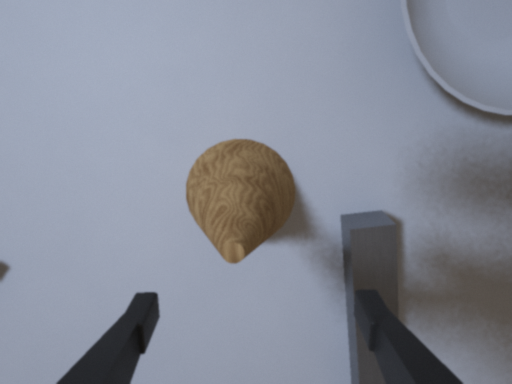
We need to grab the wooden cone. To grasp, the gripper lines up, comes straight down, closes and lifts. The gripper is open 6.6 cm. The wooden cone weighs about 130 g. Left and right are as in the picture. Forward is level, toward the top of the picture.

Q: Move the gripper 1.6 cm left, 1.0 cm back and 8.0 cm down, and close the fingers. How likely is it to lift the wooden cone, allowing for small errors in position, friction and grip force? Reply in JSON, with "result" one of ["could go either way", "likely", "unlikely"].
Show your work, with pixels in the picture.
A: Open fingertips: (165, 240) and (287, 239)
Their height above the table: 8.5 cm
Way in: clear.
The fingers overlap it by 2.3 cm from their tips.
Width at the pads: 2.5 cm
Once gripped, the pads press on it about 20° from head-on.
Weight: about 130 g
Center of mass: (239, 205), 0.3 cm horizontally from the middle of where it's gripped
The pads can hold that.
Answer: {"result": "likely"}
